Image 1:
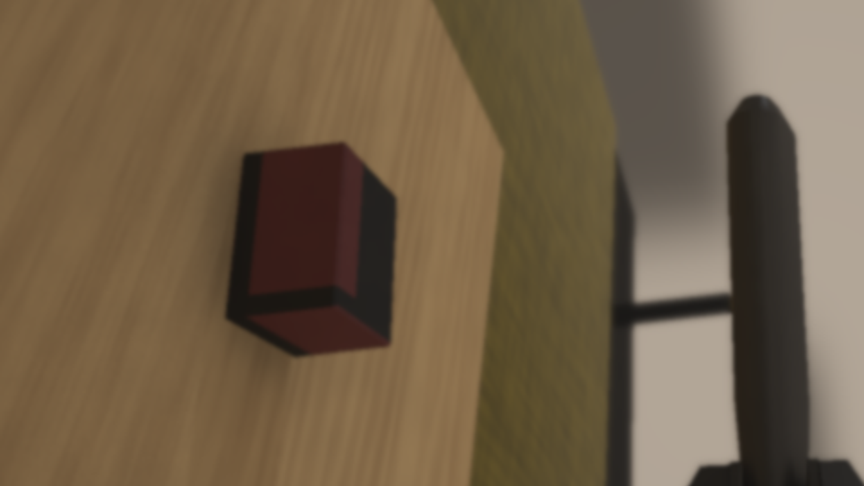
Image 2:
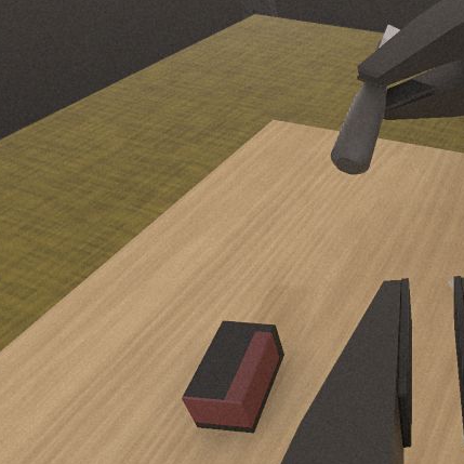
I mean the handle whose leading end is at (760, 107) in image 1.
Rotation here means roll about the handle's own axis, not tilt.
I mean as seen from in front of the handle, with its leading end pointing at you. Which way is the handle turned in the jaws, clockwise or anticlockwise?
Clockwise

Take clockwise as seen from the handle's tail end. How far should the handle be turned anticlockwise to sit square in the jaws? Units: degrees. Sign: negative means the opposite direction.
-25.8

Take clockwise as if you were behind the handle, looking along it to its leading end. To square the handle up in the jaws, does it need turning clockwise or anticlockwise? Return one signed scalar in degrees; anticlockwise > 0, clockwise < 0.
-25.8

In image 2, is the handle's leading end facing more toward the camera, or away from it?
Toward
